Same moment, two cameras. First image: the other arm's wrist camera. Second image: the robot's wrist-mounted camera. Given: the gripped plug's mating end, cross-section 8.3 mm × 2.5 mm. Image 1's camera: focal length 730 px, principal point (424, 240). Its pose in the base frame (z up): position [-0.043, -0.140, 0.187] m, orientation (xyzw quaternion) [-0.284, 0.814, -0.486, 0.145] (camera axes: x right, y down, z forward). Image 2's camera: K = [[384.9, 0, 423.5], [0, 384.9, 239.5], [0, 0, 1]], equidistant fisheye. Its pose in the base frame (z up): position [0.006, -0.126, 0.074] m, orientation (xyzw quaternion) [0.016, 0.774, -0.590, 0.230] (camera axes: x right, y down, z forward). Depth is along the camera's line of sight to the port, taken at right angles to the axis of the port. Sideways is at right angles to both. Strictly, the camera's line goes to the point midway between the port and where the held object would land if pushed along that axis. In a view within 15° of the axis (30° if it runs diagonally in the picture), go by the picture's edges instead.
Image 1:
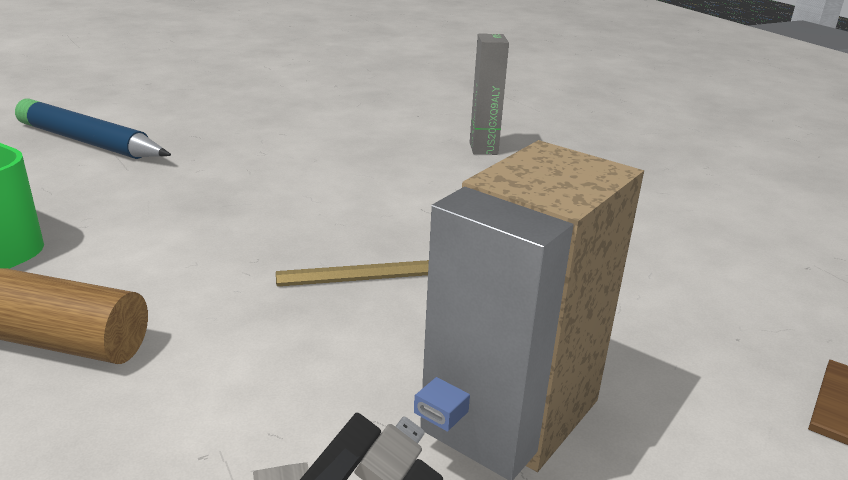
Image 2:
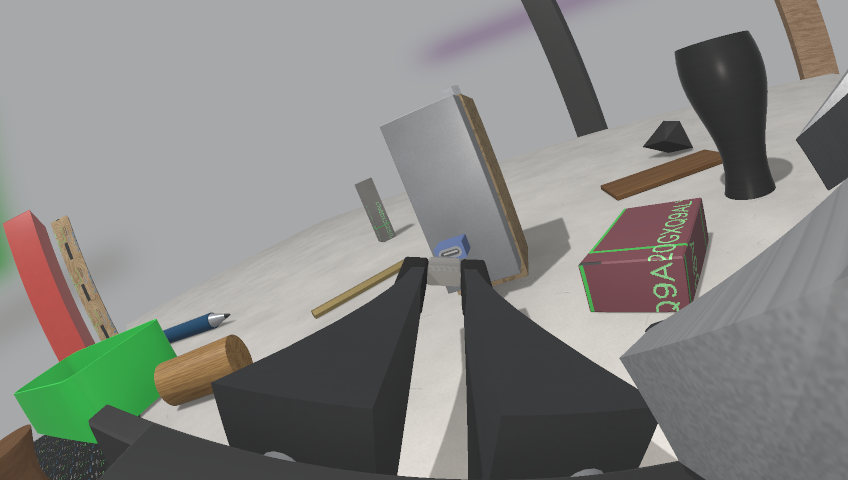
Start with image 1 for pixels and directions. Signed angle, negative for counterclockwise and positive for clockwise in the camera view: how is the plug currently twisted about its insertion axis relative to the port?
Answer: 24°
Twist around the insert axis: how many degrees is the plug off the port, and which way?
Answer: 24°, clockwise
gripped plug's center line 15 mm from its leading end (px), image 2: (444, 270)
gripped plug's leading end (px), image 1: (413, 425)
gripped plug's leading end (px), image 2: (444, 259)
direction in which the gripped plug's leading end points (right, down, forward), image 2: [0.06, -0.23, 0.97]
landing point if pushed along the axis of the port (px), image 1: (429, 410)
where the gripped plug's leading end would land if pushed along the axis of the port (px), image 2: (448, 252)
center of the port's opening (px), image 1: (431, 413)
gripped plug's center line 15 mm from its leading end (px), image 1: (390, 458)
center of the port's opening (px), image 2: (450, 253)
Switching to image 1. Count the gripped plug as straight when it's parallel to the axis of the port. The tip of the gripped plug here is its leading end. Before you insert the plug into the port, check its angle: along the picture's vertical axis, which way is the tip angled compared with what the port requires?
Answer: Up
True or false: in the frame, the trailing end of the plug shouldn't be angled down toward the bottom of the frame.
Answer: True
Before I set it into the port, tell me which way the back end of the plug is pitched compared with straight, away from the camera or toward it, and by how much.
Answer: Toward the camera by 6°
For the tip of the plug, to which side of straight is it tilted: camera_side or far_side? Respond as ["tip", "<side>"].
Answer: ["tip", "far_side"]
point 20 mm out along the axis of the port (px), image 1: (389, 450)
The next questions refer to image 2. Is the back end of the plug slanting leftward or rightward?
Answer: It slants rightward.
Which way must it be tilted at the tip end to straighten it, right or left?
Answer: right
